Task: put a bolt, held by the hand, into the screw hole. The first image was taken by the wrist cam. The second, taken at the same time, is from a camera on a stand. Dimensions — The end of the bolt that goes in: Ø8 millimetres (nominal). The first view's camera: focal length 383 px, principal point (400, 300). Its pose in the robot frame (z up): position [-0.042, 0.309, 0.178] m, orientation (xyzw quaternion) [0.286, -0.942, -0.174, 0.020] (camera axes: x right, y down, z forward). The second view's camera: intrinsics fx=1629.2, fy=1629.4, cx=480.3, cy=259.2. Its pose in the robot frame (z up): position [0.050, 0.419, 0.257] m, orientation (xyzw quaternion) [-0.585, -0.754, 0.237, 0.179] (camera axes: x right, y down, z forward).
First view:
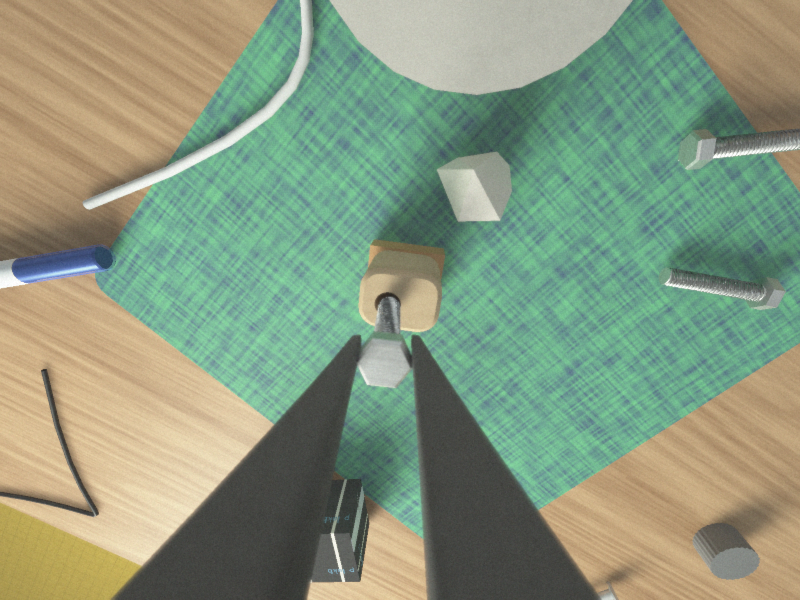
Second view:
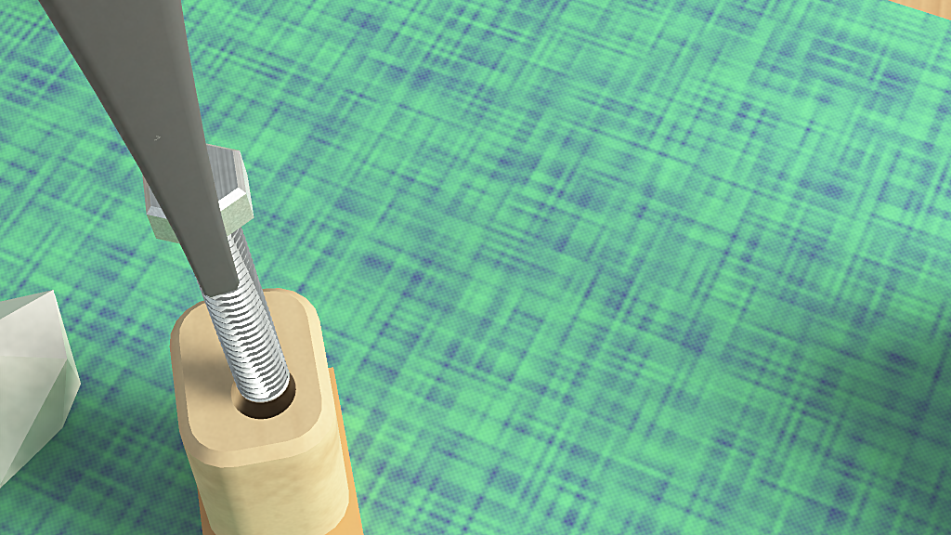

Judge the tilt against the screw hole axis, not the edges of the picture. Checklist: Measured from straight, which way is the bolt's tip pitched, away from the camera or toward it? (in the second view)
The tip is pitched 3° toward the camera.

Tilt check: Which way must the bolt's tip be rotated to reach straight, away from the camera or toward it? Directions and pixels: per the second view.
The tip must be rotated 3° away from the camera.

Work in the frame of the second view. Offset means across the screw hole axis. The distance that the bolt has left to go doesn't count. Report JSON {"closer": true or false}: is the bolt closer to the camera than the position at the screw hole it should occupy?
{"closer": false}

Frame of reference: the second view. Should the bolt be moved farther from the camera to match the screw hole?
No

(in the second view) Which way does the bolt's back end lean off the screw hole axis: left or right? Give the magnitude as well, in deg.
4° left

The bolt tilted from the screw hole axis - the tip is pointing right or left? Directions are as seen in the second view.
right
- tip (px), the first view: (389, 307)
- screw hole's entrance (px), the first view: (387, 304)
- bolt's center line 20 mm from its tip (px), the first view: (387, 326)
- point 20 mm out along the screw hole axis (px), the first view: (381, 327)
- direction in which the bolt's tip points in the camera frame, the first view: [0.00, -0.28, 0.96]
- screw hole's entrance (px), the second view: (263, 390)
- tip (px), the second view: (263, 381)
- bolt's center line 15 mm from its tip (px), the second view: (243, 323)
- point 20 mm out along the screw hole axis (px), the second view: (246, 317)
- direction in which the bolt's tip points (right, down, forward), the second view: [0.08, 0.60, 0.80]
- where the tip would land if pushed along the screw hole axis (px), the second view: (264, 385)
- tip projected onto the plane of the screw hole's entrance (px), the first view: (389, 305)
